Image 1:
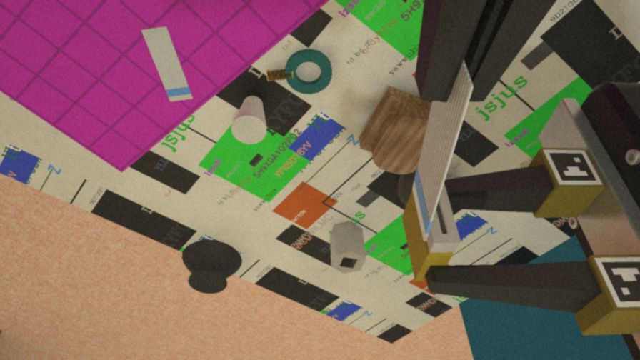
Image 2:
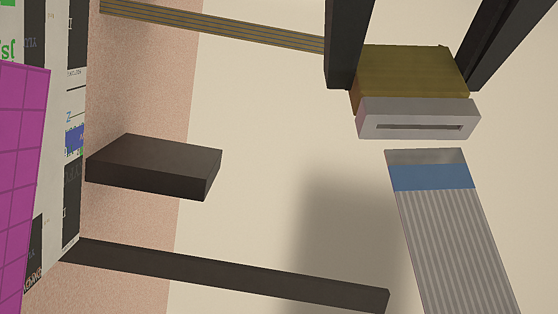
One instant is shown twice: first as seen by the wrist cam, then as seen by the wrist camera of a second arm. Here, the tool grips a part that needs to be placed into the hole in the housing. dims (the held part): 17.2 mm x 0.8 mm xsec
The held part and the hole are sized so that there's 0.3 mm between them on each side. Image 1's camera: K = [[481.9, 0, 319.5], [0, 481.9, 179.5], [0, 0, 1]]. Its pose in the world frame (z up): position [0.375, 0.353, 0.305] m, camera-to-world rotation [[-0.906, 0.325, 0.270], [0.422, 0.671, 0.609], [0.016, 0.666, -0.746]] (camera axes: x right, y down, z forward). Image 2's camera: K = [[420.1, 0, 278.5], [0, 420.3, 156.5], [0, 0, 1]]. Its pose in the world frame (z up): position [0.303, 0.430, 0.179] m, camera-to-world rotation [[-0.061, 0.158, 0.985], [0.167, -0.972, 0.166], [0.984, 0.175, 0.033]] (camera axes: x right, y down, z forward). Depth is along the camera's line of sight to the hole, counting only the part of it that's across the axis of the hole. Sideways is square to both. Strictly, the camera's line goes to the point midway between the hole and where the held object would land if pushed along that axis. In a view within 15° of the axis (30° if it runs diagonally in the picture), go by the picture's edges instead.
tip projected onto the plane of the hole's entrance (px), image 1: [418, 215]
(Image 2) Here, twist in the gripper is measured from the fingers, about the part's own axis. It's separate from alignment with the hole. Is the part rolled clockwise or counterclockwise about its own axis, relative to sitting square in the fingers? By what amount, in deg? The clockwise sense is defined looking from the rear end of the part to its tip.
0 degrees
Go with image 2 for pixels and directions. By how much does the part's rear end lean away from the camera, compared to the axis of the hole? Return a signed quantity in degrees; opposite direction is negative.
7
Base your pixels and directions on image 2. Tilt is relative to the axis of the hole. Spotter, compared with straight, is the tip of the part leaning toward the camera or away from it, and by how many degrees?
Toward the camera, 7°
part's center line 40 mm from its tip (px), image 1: [445, 113]
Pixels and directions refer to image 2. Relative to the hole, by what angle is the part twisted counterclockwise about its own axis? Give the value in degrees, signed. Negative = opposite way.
0
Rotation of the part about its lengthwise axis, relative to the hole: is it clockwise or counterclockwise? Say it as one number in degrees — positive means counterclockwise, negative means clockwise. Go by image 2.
0
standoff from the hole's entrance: 0.5 mm
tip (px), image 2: [422, 149]
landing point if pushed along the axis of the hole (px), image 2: [421, 147]
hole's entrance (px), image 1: [438, 206]
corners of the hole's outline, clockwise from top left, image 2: [377, 125], [461, 126], [459, 130], [375, 129]
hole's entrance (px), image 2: [418, 127]
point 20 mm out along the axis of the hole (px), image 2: [448, 212]
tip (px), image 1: [419, 213]
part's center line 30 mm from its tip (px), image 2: [465, 290]
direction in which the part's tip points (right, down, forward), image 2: [-0.08, -0.85, 0.52]
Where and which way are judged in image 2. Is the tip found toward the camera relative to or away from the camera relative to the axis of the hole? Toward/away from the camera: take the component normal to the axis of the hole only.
away
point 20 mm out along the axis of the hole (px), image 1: [459, 160]
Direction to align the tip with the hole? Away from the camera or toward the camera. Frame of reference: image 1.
away
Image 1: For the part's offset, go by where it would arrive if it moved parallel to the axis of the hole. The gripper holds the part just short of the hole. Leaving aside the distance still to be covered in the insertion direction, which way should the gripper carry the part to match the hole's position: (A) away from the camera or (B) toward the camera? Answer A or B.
A
